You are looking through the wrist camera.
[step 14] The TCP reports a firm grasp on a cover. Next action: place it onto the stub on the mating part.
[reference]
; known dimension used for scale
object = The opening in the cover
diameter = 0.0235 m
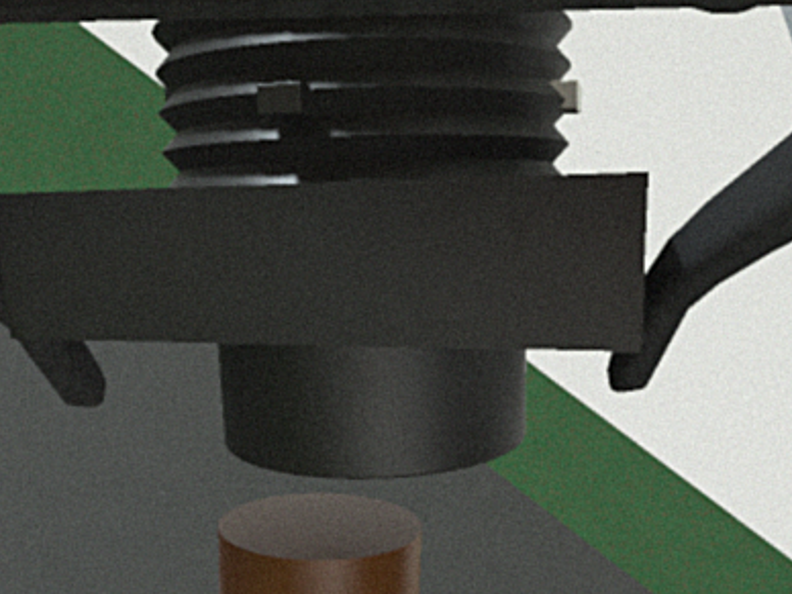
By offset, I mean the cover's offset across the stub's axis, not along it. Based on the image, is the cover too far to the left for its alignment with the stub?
No
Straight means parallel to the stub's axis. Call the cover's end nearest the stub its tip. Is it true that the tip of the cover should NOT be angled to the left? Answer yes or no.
no
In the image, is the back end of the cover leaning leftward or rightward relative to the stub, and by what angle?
Leftward, 3°
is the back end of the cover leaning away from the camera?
no
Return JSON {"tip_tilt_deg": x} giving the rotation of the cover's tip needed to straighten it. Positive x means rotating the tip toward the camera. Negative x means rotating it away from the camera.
{"tip_tilt_deg": 2}
